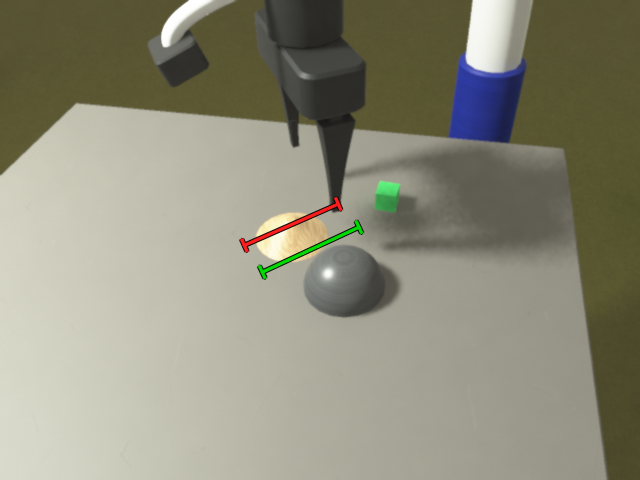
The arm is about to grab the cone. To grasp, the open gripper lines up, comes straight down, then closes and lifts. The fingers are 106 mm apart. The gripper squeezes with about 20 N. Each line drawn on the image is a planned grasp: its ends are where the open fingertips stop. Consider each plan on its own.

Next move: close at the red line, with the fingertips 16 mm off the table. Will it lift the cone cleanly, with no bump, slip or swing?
No.

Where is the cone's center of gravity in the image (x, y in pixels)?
(291, 231)

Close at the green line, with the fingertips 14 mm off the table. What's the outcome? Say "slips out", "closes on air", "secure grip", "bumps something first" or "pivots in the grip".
closes on air
